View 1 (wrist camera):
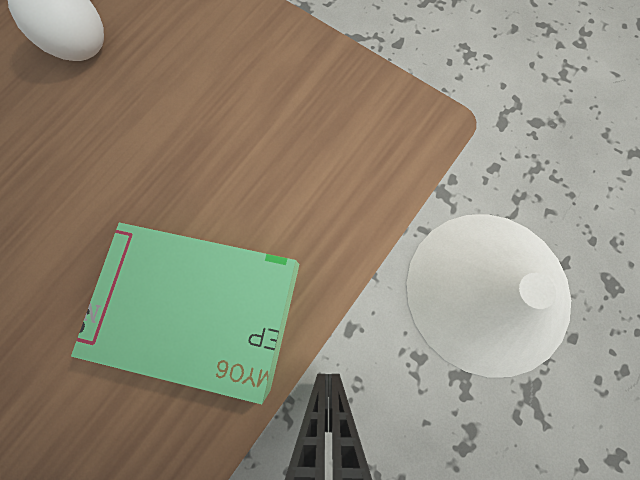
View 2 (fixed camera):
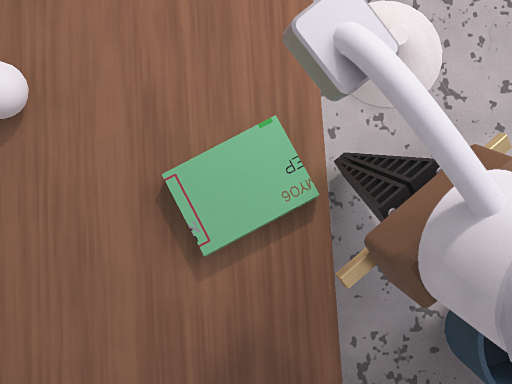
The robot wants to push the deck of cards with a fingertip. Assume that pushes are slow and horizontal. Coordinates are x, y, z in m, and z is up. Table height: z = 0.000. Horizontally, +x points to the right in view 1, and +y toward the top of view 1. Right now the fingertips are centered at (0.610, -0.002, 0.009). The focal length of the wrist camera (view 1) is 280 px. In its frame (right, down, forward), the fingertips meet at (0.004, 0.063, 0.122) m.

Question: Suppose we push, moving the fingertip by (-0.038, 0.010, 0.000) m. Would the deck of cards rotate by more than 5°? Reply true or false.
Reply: true

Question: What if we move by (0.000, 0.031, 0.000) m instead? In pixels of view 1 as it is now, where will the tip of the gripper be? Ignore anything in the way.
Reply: (328, 311)

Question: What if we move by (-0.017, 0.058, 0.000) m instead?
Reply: (291, 253)
